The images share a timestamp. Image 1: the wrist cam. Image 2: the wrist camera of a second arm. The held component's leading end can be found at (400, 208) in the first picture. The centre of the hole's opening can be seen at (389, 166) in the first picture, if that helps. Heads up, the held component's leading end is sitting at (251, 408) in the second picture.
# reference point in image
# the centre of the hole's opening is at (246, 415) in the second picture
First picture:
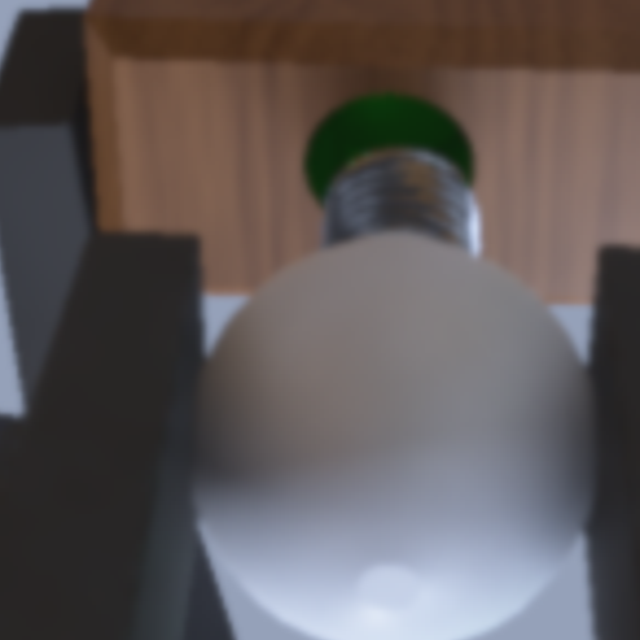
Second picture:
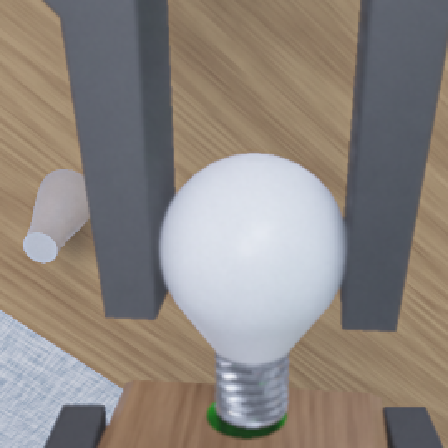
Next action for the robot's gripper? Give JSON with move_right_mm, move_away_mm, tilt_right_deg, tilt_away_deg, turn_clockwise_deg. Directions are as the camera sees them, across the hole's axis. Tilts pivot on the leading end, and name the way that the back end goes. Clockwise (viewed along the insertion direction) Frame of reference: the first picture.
{"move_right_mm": -1.0, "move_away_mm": -2.0, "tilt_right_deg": 0, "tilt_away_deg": 0, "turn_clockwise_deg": 0}
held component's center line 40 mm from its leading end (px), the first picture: (390, 575)
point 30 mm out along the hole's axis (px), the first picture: (380, 413)
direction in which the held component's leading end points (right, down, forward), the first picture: [0.02, -0.55, 0.83]
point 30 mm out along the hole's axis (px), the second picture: (248, 248)
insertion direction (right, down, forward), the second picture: [0.00, 0.87, 0.50]
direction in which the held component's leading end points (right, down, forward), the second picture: [0.00, 0.87, 0.50]
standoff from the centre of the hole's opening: 2.8 mm
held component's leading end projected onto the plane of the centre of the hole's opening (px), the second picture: (251, 422)
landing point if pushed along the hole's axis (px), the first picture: (400, 188)
